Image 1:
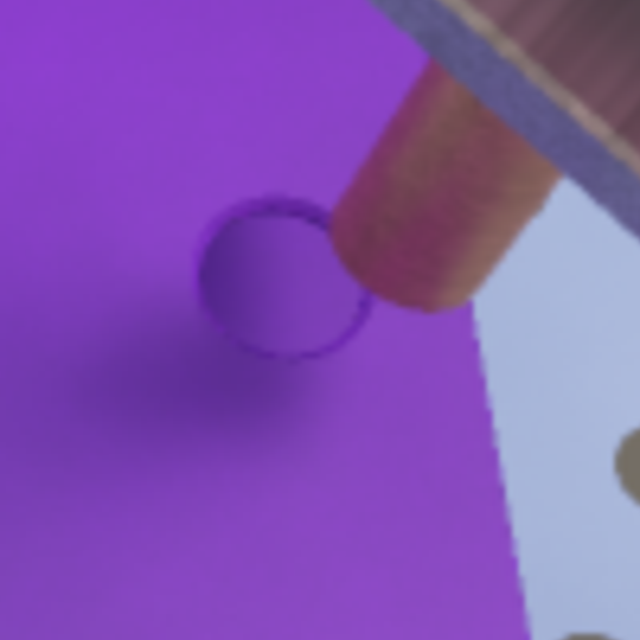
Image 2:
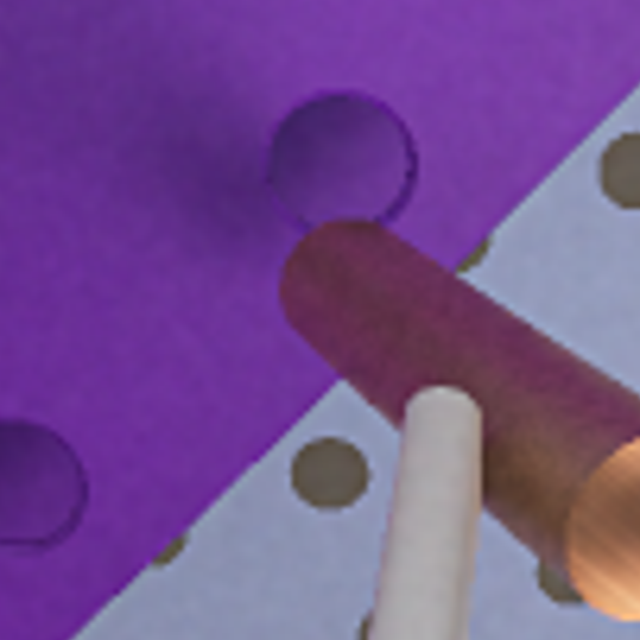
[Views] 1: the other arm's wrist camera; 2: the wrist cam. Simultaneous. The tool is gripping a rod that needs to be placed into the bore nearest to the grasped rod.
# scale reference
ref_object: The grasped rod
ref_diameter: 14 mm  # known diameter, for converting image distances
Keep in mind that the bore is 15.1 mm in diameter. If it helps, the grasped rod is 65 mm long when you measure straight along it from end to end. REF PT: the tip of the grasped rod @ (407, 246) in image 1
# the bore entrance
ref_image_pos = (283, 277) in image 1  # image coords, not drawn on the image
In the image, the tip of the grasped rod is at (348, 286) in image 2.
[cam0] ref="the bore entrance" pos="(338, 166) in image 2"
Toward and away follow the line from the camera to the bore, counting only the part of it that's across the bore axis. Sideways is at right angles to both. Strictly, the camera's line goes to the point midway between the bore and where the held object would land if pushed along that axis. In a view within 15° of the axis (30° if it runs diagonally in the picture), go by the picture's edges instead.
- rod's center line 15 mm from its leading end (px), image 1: (485, 132)
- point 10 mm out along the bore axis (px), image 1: (309, 225)
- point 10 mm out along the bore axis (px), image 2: (345, 186)
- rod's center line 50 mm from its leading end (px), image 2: (565, 457)
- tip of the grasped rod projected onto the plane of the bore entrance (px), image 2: (335, 242)
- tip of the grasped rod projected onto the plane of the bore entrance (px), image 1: (353, 336)

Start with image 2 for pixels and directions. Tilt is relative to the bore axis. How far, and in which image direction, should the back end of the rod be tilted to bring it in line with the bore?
14° to the left

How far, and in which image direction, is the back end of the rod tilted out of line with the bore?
14° to the right

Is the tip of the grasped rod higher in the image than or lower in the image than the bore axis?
lower

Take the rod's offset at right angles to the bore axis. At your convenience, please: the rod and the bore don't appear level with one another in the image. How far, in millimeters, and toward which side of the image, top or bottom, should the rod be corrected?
Toward the top, 8.4 mm

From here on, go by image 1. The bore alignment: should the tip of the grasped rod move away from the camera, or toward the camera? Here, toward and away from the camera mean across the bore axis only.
away
